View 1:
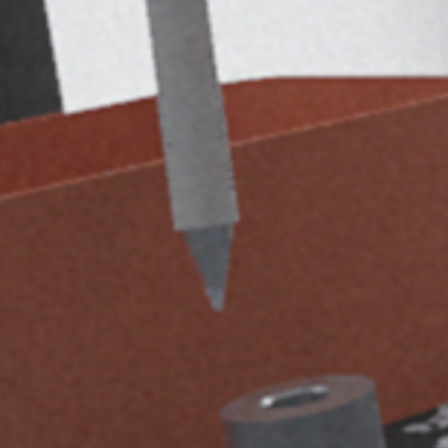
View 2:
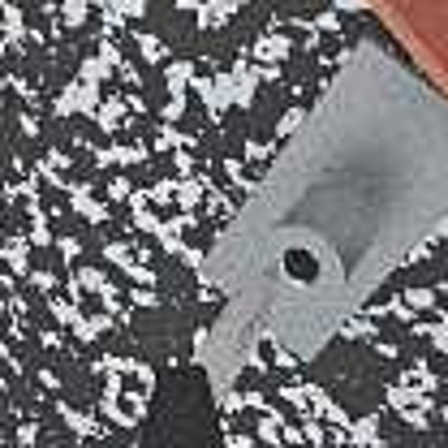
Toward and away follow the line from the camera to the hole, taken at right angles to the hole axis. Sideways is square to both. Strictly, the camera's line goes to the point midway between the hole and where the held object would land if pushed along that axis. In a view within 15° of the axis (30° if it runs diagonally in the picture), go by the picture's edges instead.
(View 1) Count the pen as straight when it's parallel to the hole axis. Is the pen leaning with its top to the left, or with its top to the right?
Top to the right
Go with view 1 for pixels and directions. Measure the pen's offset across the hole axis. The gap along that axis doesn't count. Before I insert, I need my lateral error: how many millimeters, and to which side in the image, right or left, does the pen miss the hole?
8.0 mm, left
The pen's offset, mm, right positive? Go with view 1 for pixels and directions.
-8.0 mm
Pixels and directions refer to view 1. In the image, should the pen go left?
No
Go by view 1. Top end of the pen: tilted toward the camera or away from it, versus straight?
Away
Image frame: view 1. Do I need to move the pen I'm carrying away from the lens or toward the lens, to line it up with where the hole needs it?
I need to move it toward the lens.
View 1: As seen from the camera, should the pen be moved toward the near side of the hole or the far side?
near
